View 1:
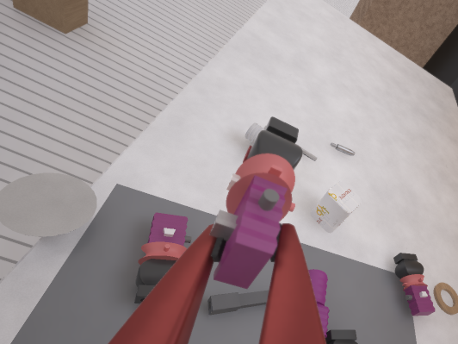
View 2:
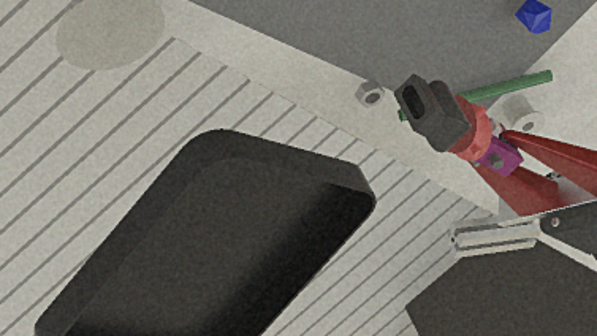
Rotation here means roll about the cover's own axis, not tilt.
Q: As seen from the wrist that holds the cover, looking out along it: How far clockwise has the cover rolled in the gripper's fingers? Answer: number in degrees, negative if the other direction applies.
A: 31
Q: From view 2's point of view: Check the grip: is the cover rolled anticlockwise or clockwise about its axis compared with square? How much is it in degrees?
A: 31 deg anticlockwise
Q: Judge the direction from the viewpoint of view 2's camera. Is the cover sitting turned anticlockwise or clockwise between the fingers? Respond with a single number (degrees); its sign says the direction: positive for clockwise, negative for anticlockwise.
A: -31
